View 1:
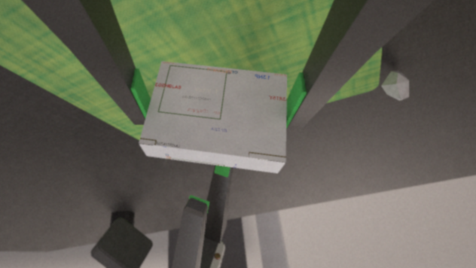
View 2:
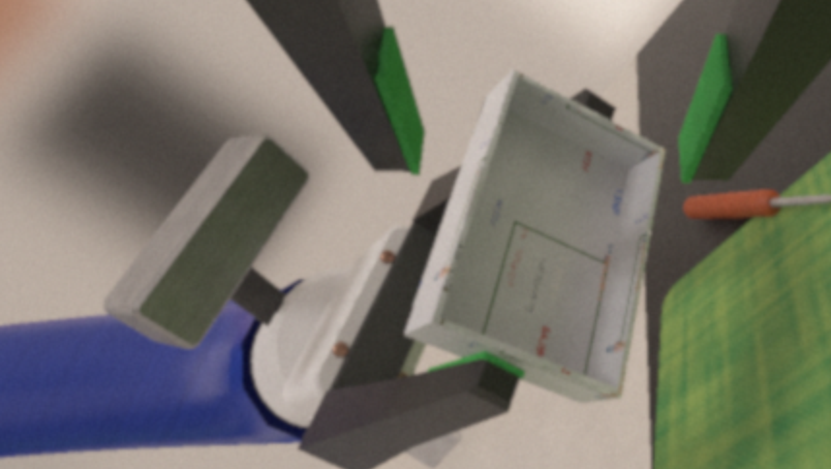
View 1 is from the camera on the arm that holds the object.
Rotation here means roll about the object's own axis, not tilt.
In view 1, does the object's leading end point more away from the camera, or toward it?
Away

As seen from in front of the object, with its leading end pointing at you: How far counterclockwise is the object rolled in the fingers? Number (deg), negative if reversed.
6.0

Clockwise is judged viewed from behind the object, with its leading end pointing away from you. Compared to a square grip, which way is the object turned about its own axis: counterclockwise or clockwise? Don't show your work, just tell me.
Clockwise

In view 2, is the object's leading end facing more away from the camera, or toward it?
Toward

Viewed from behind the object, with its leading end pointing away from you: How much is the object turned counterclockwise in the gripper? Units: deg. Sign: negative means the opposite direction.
-6.0
